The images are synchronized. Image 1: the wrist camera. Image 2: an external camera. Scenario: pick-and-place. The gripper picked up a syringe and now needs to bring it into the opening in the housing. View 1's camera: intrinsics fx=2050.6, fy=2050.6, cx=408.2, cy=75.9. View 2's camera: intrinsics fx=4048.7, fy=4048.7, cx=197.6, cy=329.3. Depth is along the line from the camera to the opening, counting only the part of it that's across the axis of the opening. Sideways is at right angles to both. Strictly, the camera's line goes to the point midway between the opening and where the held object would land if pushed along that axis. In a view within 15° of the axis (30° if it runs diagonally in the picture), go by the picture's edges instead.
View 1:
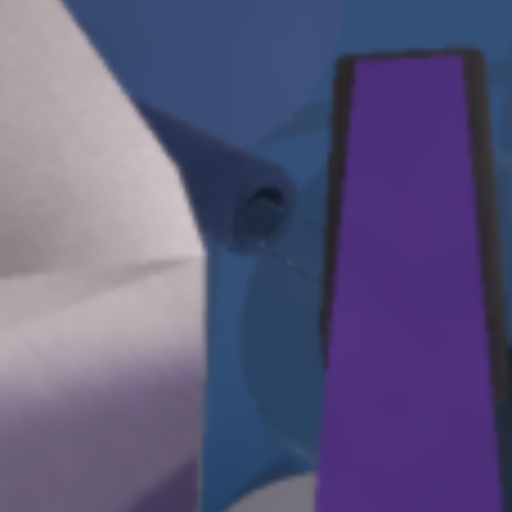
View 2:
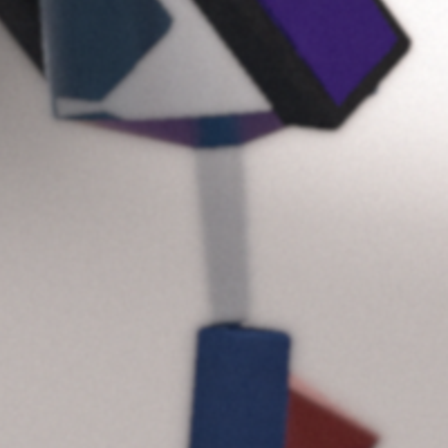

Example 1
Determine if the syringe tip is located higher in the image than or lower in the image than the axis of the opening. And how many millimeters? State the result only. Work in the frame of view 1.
lower, 0.6 mm
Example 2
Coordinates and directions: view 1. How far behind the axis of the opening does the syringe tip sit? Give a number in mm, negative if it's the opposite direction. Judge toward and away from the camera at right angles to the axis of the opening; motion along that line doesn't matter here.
-0.9
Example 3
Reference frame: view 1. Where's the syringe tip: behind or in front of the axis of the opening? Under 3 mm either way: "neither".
neither
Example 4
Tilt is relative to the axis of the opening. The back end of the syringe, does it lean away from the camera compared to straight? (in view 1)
No
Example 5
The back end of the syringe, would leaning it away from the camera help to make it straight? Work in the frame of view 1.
Yes
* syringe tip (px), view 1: (257,218)
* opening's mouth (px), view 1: (264,212)
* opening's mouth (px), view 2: (244,327)
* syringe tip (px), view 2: (231,322)
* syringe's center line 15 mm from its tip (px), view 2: (216,115)
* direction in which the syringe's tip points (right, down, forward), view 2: [0.07, 0.99, 0.10]
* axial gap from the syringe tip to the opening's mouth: 0.4 mm
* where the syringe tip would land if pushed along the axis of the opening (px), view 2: (231,327)
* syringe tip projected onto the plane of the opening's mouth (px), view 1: (253,216)
